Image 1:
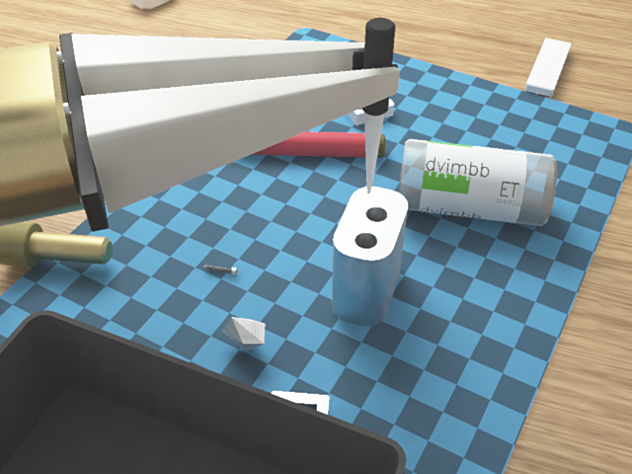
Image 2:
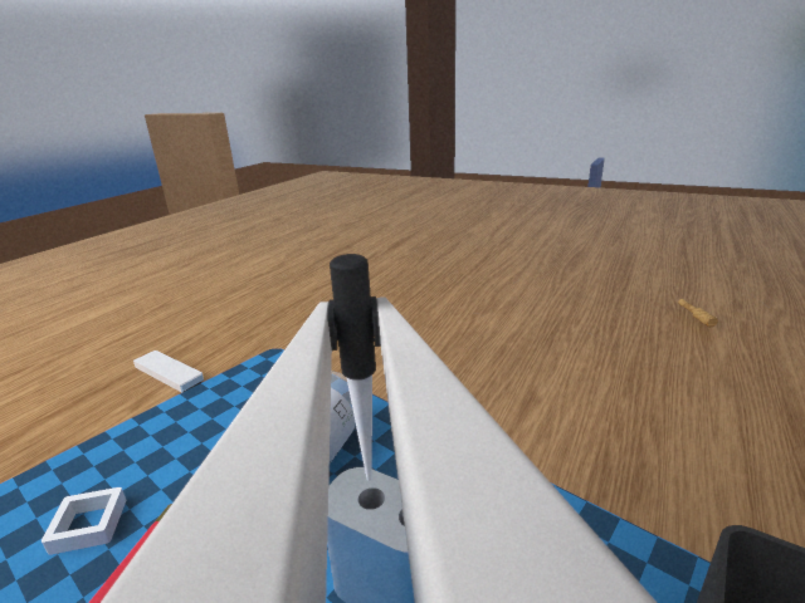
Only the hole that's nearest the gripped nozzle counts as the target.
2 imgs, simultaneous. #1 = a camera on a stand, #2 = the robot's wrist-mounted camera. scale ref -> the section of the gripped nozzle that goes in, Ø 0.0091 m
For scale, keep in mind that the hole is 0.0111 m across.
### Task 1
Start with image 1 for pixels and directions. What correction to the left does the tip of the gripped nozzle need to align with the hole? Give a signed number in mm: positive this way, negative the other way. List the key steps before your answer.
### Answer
Leading end at (368, 193), hole at (376, 214)
Gap along the axis ≈ 15.6 mm
Pushed straight in, it lands at (367, 216)
Its miss has a component of 9.2 px to the left
Scale that way ≈ 2.03 px/mm
Offset = 9.2 / 2.03 = 4.5 mm
So: -4.5
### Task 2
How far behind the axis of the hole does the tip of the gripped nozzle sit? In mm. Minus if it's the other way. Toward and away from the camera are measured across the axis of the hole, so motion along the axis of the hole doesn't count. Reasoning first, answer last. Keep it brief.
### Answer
Image 1: leading end at (368, 193), hole at (376, 214)
Image 2: leading end at (369, 479), hole at (371, 498)
Let g be the gap along the axis, d the offset away from image 1's camera, and s the offset to the right in image 1
s ≈ -4.6 mm
In image 1 it looks 9.9 mm out along the axis: 0.72 g + 0.69 d + 0.01 s = 9.9
In image 2 it looks -0.2 mm across the axis (right is positive): -0.91 d + 0.41 s = -0.2
Solving: g = 15.6 mm, d = -1.9 mm
So: -1.9
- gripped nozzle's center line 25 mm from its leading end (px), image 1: (371, 152)
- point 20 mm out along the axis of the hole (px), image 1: (379, 184)
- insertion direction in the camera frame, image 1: [0.00, 0.69, 0.72]
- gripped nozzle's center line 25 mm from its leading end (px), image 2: (364, 427)
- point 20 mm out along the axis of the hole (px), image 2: (368, 461)
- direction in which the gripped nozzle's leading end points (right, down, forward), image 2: [0.04, 0.90, 0.43]
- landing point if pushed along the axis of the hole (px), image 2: (372, 508)
